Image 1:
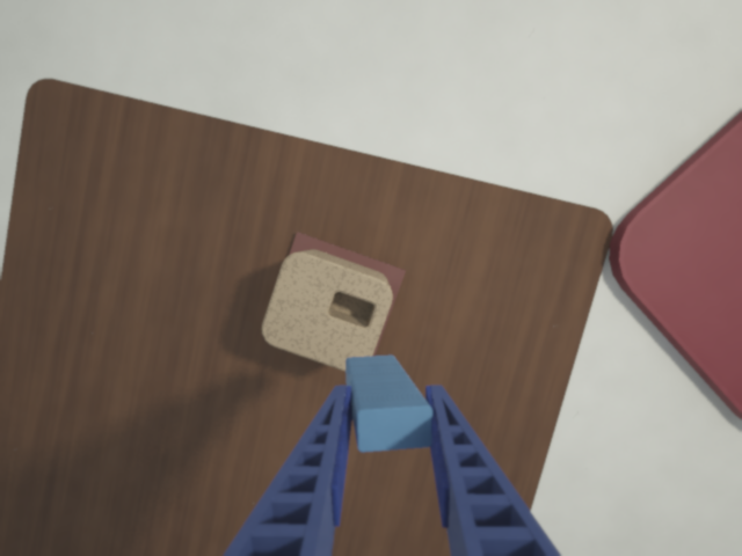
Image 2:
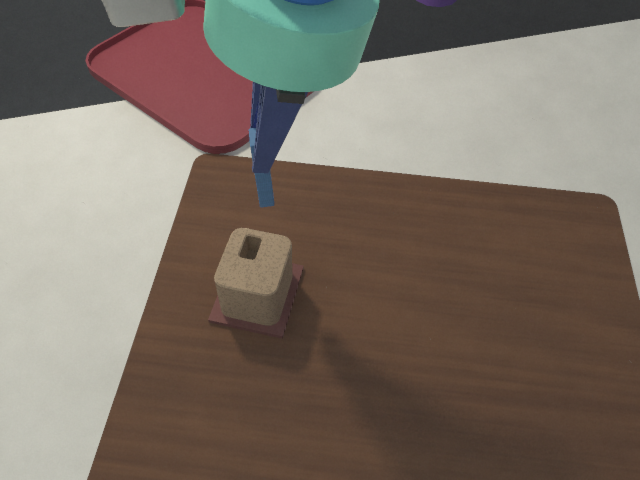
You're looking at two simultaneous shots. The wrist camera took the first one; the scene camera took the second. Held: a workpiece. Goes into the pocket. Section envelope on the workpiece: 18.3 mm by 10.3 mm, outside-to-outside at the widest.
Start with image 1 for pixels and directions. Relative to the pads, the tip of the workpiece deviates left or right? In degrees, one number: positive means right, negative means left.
-9
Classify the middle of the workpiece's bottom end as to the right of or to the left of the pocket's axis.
Right
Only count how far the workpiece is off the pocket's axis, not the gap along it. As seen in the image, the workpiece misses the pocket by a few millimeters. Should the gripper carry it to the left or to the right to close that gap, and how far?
To the left, 9.0 mm
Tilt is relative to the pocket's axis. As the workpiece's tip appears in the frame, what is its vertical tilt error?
Tip tilted down
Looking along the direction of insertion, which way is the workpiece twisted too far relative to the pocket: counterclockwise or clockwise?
counterclockwise
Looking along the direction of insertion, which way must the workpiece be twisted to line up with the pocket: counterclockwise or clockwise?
clockwise
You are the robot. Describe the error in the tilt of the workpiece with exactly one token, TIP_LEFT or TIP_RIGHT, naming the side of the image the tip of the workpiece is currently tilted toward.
TIP_LEFT
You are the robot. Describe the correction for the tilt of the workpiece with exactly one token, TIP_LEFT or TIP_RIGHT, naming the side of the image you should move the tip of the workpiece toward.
TIP_RIGHT
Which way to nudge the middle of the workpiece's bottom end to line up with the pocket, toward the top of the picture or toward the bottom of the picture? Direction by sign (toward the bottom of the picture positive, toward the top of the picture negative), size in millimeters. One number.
-14.4
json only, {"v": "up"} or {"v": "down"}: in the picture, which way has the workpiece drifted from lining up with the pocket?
{"v": "down"}
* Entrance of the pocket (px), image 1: (351, 310)
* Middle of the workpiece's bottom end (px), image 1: (370, 369)
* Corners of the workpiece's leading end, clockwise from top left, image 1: (345, 357), (394, 354), (395, 382), (346, 384)
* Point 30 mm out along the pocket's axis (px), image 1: (347, 323)
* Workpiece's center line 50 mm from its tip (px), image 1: (392, 423)
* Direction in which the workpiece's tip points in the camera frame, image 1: [-0.10, -0.05, 0.99]
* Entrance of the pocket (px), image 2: (250, 246)
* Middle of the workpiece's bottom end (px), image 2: (266, 197)
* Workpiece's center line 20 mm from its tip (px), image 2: (263, 176)
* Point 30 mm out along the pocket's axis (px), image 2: (247, 222)
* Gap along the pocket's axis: 44.3 mm
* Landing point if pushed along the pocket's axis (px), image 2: (269, 235)
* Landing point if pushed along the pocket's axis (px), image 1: (370, 340)
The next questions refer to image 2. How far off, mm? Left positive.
-14.6 mm
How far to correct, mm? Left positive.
14.6 mm
